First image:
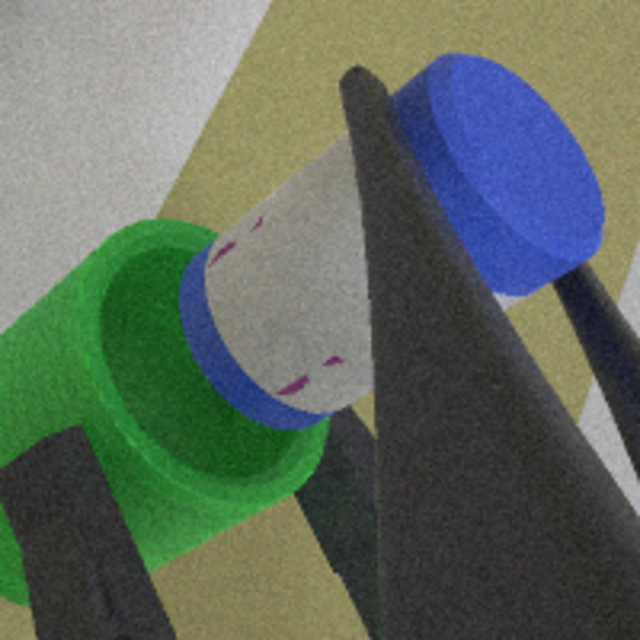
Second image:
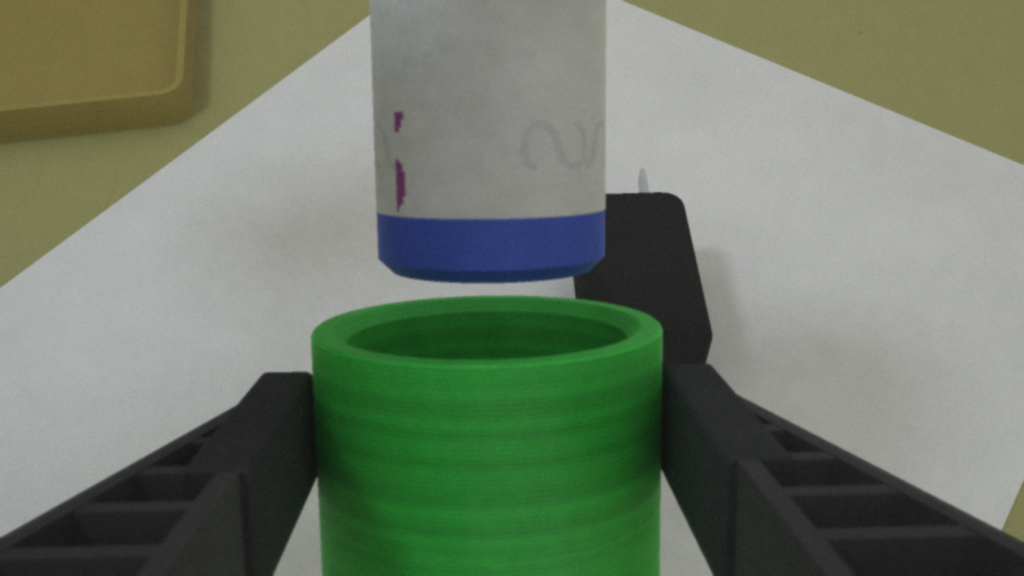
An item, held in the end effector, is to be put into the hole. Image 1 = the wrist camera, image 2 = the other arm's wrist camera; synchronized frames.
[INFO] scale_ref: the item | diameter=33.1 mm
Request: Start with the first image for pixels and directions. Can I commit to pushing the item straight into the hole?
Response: Yes. It's lined up and straight, so push it straight in.

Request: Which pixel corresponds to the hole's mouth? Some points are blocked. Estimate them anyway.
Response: (213, 351)

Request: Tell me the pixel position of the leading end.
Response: (254, 338)

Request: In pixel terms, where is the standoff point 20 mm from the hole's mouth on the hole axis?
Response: (289, 296)

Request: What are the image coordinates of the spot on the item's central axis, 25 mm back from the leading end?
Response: (358, 264)

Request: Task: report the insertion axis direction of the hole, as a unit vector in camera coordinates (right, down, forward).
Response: [-0.61, 0.55, 0.57]

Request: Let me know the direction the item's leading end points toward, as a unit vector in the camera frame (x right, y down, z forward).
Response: [-0.61, 0.55, 0.57]

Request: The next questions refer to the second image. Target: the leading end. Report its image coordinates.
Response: (491, 268)

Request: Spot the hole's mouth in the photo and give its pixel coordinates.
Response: (487, 324)

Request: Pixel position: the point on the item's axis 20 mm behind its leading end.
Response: (489, 130)

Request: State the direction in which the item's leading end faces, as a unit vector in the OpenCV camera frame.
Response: [0.01, 0.99, 0.16]

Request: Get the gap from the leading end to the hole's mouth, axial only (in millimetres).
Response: 8.8

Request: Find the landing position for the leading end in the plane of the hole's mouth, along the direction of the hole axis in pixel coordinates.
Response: (492, 326)

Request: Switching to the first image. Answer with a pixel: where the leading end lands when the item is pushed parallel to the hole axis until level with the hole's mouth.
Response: (222, 361)

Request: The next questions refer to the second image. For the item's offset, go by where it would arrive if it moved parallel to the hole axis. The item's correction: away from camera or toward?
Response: Away from the camera.
